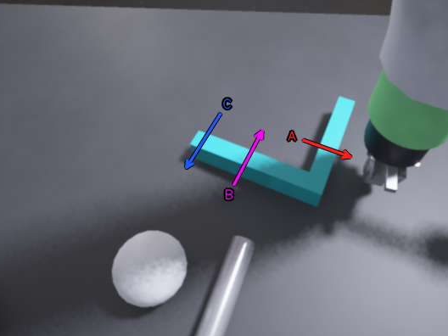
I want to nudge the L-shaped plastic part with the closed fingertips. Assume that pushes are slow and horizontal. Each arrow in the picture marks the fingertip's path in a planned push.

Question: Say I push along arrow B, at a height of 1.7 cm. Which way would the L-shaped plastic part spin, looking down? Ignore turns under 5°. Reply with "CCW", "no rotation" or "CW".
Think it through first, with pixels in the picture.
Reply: The push goes from [234, 184] to [261, 131].
In the picture, it goes mostly up.
The center of mass is at [289, 156].
The push's line passes left of the center of mass.
Pushing up, left of the center of mass, turns it clockwise.
Answer: CW
